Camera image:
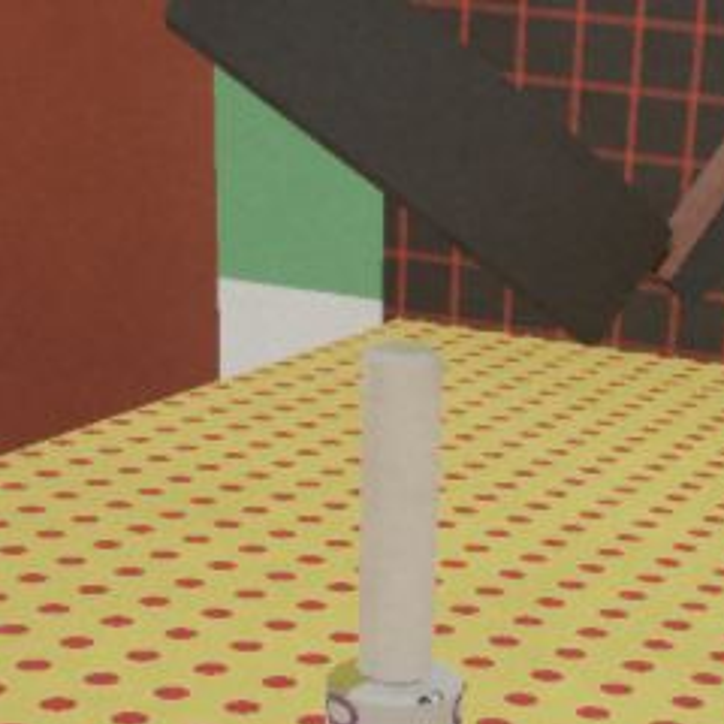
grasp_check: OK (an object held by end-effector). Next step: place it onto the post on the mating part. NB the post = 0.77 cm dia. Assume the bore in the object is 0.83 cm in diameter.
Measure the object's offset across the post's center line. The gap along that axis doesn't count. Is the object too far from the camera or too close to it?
Too far from the camera, by 6.0 mm.
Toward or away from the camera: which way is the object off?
Away from the camera
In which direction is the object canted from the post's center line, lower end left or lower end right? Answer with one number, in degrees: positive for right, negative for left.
-32.5
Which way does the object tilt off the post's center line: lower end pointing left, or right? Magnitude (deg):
left, 32.5°
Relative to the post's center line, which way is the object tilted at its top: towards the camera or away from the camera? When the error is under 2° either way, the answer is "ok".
away
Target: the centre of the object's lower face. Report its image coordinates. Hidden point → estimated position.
(385, 194)
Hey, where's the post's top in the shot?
(403, 348)
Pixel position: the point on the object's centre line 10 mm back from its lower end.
(444, 102)
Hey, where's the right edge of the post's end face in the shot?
(435, 350)
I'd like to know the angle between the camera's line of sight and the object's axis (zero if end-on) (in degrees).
89.9°
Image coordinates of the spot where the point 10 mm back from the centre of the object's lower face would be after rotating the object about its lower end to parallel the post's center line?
(387, 79)
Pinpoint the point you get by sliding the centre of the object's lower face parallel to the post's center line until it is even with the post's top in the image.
(382, 334)
